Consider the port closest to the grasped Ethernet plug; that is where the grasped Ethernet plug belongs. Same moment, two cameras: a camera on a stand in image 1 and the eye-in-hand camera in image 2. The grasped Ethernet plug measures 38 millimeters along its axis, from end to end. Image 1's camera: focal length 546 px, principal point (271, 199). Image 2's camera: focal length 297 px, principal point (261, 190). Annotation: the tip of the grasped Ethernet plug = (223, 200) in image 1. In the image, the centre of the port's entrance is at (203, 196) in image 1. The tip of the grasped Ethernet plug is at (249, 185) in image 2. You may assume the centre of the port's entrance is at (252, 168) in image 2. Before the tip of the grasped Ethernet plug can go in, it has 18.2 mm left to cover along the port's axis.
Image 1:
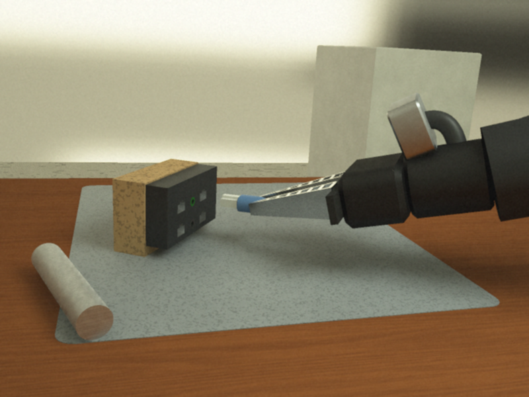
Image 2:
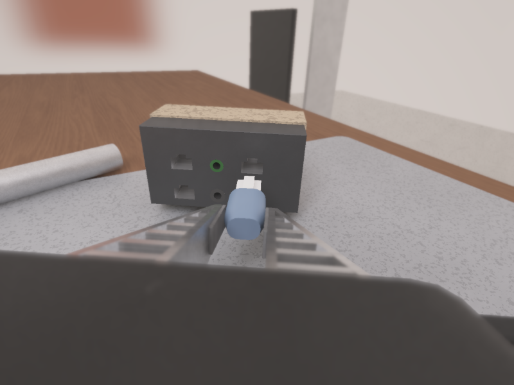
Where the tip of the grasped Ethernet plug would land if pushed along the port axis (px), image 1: (203, 197)
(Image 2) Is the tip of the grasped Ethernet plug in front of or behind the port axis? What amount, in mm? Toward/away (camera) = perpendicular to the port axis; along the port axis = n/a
2 mm behind
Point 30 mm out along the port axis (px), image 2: (246, 193)
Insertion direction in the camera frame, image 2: [0.06, -0.47, 0.88]
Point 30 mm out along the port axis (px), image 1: (235, 200)
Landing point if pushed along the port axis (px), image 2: (252, 170)
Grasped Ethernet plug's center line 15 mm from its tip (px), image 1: (239, 202)
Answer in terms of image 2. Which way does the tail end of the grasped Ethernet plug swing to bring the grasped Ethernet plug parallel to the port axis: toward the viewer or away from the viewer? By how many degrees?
1° away
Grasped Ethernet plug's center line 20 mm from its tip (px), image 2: (246, 205)
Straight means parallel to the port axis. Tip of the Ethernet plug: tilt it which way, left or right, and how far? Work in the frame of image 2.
2° to the right
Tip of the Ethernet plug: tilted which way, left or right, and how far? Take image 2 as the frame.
2° to the left
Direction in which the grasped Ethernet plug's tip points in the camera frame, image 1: [-0.96, -0.11, 0.27]
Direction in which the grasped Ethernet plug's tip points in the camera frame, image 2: [0.02, -0.46, 0.89]
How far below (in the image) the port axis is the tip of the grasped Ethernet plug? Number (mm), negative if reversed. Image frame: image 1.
2
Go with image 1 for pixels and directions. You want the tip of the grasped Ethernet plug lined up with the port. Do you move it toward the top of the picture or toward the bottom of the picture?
Up
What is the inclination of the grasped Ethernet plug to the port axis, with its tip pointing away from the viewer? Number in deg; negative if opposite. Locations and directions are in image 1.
-1
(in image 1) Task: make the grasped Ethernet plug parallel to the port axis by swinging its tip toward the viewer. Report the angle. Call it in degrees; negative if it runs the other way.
-1
